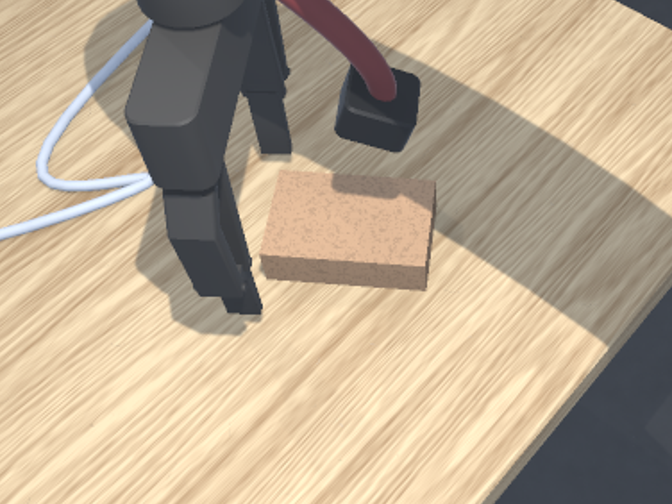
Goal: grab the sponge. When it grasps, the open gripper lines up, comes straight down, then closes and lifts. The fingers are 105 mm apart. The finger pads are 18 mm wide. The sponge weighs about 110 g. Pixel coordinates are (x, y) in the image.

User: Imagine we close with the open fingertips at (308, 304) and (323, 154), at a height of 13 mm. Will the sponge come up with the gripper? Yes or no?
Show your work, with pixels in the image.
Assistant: Way in: clear.
The fingers overlap it by 12 mm from their tips.
Width at the pads: 60 mm
Once gripped, the pads press on it about 5° from head-on.
Weight: about 110 g
Center of mass: (351, 229), 21 mm horizontally from the middle of where it's gripped
The pads can hold that.
Answer: Yes
